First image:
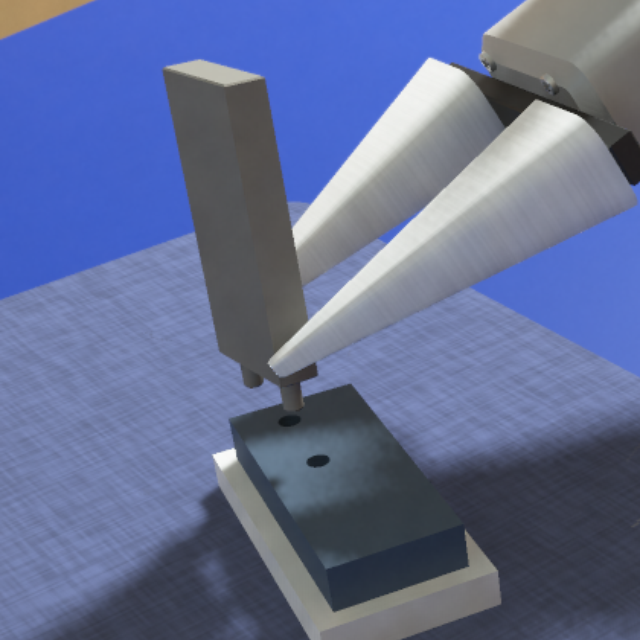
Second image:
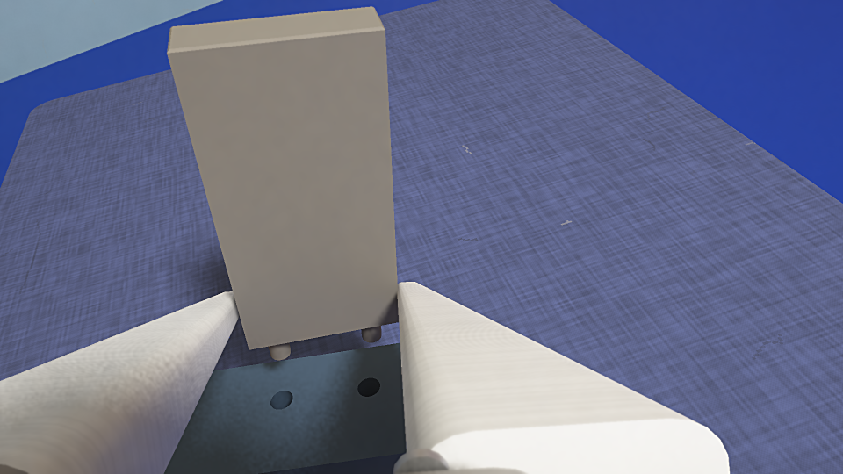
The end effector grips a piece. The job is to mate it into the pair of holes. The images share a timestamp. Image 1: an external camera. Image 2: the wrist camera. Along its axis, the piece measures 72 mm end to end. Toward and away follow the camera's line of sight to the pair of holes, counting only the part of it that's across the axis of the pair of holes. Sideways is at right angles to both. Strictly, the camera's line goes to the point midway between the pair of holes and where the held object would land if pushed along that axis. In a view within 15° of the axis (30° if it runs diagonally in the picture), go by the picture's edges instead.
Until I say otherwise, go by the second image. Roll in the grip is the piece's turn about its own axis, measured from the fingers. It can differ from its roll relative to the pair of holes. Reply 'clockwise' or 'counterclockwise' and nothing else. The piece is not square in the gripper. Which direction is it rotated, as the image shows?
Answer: counterclockwise

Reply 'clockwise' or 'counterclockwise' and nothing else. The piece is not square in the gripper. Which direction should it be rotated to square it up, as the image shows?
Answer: clockwise

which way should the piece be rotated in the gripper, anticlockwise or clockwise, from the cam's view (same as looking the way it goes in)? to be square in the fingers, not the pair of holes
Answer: clockwise

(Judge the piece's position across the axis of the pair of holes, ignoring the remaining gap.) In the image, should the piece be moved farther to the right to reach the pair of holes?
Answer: No

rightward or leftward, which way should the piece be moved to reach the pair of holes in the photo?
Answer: leftward

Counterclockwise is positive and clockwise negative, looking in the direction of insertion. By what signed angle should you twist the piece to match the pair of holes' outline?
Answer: -10°

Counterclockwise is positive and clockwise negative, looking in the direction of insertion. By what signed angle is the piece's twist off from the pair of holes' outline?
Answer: +10°

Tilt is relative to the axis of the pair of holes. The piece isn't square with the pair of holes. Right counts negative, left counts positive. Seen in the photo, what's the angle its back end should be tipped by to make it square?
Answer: 7°

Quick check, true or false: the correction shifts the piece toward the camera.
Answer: True

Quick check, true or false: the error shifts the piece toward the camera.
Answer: False

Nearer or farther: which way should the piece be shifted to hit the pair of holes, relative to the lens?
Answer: Nearer

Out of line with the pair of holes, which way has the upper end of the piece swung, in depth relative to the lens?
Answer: Toward the lens

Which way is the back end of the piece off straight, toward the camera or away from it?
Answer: Toward the camera, by 4°.
